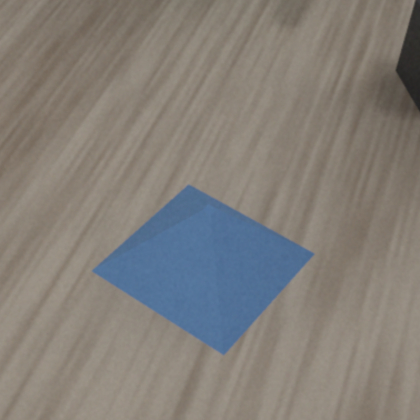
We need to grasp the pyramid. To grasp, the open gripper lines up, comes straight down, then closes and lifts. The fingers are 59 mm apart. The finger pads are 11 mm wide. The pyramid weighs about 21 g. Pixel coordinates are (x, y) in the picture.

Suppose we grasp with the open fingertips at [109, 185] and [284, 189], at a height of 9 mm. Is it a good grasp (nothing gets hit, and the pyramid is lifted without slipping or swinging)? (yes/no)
no
